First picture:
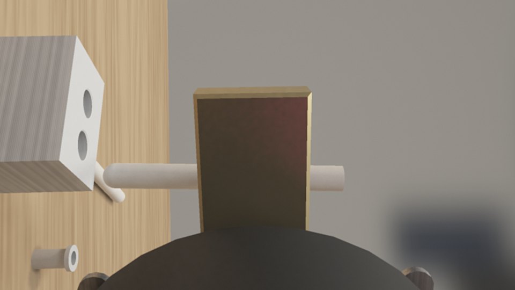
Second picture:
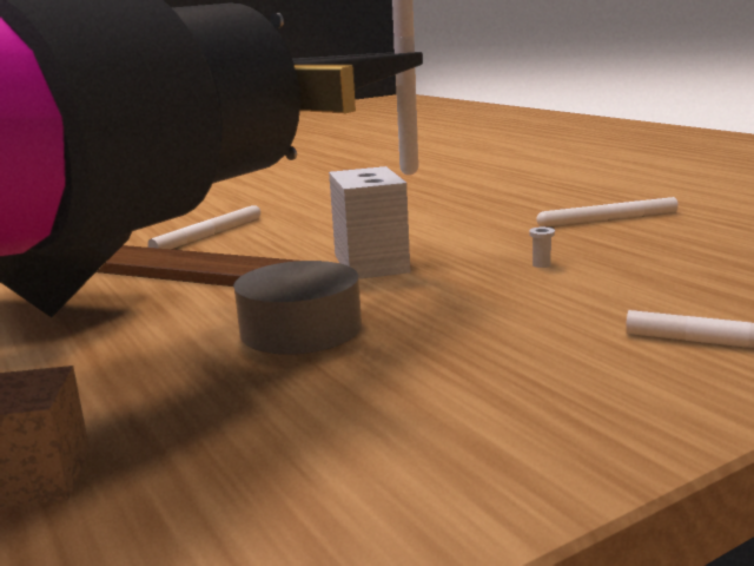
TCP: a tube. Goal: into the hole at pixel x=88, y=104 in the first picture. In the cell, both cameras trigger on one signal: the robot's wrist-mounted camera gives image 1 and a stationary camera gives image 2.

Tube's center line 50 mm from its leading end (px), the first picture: [249, 177]
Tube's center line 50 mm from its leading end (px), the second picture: [405, 63]

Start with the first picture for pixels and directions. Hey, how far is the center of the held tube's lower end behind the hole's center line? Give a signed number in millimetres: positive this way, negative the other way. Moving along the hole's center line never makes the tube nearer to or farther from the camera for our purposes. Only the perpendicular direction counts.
6.9

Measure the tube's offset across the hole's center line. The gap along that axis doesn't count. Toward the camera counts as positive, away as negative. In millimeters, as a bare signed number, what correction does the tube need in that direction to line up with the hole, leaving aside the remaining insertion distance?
6.9
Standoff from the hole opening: 2.0 mm
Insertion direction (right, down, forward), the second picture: [0.05, 0.94, 0.33]

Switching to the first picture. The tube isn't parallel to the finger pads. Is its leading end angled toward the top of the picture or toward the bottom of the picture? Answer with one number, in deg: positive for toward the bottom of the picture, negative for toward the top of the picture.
-1.5

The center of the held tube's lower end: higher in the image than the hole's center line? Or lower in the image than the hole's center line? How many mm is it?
Lower, 24.0 mm

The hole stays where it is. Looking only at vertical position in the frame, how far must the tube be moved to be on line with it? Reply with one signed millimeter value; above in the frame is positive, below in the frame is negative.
+24.0 mm

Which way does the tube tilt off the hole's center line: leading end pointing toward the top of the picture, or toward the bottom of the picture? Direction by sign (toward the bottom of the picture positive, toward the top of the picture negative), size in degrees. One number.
-2.0

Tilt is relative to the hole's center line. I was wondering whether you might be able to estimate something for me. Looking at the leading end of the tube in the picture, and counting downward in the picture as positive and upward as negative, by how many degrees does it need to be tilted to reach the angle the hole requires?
+2.0°
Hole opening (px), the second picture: [367, 174]
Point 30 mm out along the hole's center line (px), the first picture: [180, 102]
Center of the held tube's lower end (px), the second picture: [409, 174]
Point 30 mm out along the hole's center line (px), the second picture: [363, 111]
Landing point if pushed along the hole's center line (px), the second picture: [409, 179]
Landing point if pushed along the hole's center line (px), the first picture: [97, 175]
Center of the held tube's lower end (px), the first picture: [103, 175]
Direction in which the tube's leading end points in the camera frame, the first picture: [-1.00, -0.01, 0.00]

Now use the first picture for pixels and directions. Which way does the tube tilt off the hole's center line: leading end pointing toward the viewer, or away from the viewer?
Away

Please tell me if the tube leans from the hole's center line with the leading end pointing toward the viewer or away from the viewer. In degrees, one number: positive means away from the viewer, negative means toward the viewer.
1.6
